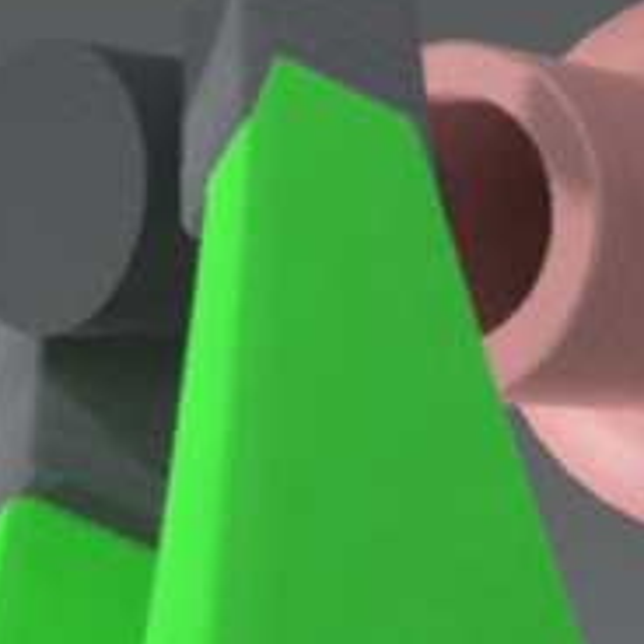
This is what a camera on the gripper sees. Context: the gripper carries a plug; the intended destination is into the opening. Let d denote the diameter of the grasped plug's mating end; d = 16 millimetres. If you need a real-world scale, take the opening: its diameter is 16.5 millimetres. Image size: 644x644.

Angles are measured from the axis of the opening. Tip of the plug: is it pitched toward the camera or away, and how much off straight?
Toward, 8.5°
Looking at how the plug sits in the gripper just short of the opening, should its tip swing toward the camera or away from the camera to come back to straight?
Its tip should swing 8.5° away from the camera.
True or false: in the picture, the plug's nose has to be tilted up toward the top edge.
False
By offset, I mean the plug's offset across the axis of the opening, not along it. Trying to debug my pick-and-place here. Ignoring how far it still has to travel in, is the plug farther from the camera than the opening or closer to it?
Closer
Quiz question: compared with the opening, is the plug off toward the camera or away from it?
Toward it
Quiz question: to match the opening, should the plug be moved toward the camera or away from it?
Away from it
